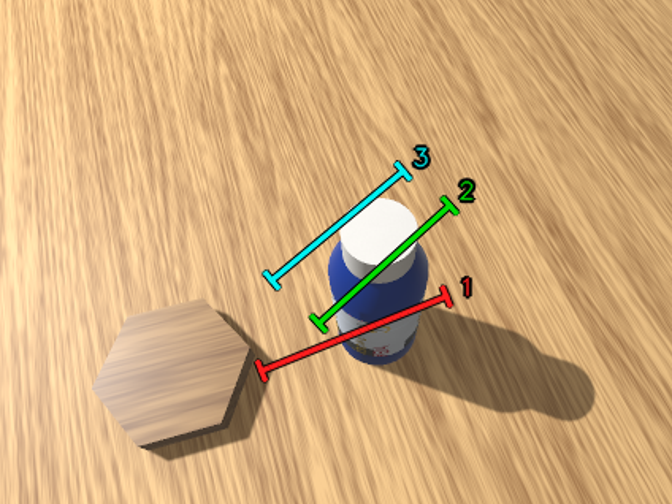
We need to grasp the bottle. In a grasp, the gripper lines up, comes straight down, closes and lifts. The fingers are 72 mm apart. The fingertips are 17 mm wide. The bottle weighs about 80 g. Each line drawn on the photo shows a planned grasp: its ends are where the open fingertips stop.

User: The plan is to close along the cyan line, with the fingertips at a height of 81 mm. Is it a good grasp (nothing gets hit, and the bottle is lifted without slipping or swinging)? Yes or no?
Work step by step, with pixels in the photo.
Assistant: Open fingertips: (271, 280) and (403, 171)
Way in: clear.
The fingers overlap it by 17 mm from their tips.
They meet a corner or a slope.
That's too steep for friction to hold.
Answer: No
